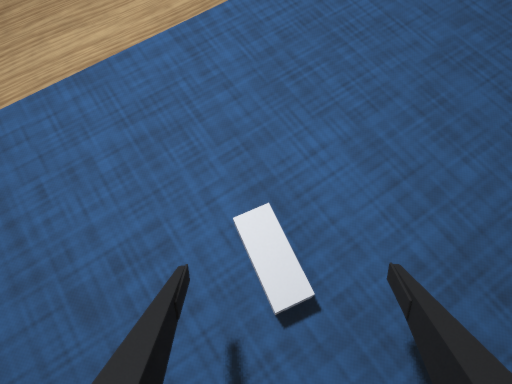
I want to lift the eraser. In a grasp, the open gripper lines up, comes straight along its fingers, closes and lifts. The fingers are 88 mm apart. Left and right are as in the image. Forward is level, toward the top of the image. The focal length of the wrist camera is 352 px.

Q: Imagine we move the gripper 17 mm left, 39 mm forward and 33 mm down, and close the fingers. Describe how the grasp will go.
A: It slips out of the fingers as they lift.
